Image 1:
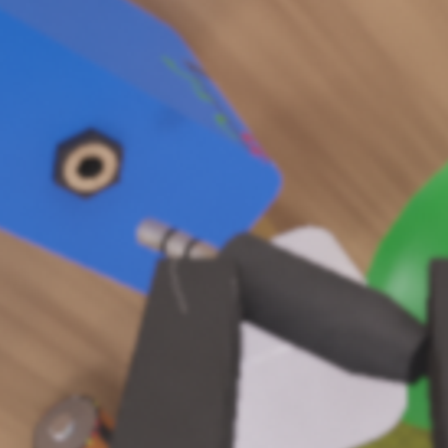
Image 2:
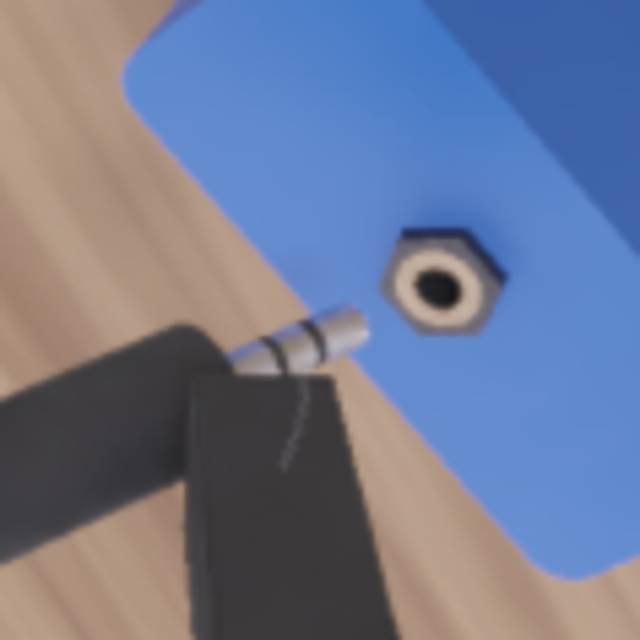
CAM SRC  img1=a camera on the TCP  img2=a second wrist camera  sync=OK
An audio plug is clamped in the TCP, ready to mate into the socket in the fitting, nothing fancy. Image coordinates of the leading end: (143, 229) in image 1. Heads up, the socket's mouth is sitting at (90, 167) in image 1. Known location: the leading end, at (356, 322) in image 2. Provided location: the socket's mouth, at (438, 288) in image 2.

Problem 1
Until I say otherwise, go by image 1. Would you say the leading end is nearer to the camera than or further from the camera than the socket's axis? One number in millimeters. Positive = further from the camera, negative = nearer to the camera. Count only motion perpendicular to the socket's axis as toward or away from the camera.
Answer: +4.1

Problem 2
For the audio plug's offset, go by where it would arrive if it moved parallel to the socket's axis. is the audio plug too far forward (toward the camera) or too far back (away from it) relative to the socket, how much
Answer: too far back, 4.1 mm

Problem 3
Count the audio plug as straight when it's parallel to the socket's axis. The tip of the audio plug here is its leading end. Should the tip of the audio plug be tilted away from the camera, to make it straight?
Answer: Yes

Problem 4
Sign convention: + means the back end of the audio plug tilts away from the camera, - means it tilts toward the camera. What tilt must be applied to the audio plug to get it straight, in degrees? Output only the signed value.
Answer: -11

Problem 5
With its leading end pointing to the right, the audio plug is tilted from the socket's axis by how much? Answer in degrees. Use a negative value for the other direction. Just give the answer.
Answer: -29

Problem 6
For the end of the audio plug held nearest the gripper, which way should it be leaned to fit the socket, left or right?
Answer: left
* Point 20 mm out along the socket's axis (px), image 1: (138, 256)
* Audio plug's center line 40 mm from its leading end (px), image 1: (418, 357)
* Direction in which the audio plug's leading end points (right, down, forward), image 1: [-0.82, -0.35, 0.46]
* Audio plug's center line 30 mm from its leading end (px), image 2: (10, 477)
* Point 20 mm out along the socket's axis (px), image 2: (356, 443)
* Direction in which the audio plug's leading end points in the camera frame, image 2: [0.82, -0.34, 0.47]
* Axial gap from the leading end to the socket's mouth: 10.9 mm
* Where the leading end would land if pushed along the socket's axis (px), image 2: (401, 243)
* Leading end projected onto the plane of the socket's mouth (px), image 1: (116, 182)

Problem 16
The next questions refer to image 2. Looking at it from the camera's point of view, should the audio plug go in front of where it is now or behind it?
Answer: behind

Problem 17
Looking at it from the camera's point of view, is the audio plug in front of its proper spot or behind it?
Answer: front
